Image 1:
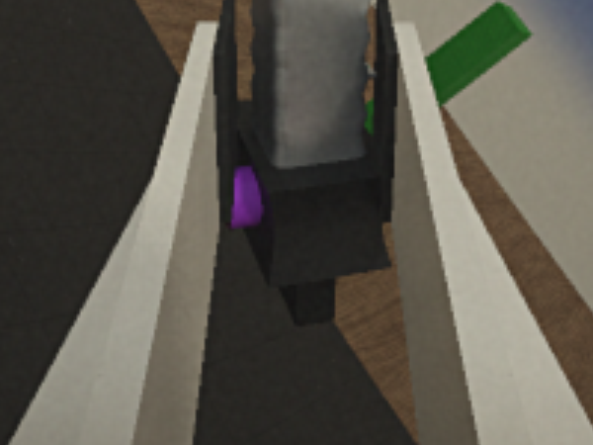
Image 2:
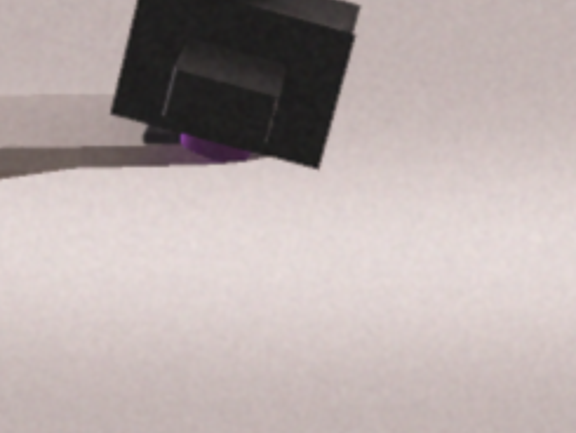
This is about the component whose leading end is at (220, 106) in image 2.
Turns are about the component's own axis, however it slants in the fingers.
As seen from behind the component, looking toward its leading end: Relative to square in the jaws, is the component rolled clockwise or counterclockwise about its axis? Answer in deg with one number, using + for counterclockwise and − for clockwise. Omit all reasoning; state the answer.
16
